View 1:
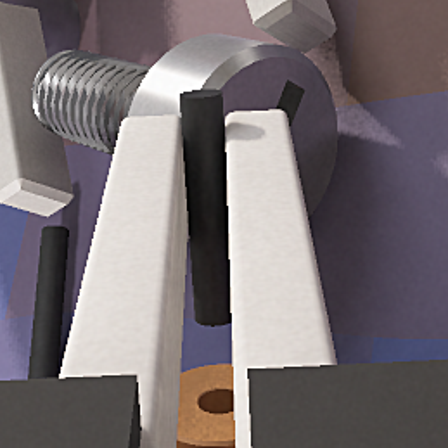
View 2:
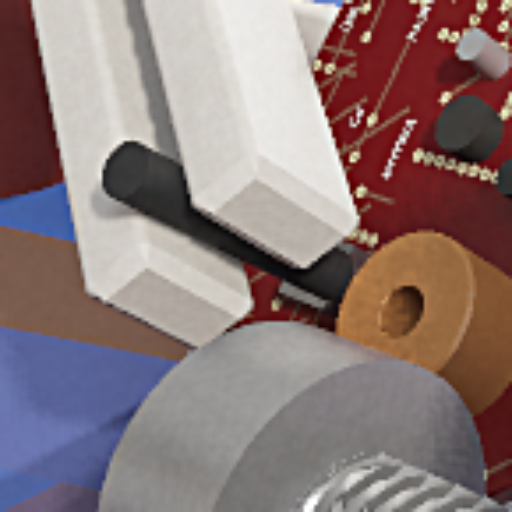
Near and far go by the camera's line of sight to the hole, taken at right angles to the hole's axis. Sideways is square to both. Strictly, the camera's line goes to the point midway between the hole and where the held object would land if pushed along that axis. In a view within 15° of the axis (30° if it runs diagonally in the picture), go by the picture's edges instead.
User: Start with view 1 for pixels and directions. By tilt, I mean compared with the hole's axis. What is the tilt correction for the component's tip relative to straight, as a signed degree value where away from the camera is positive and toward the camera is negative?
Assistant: +6°
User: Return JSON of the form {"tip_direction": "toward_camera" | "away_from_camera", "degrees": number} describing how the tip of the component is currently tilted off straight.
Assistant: {"tip_direction": "toward_camera", "degrees": 6}
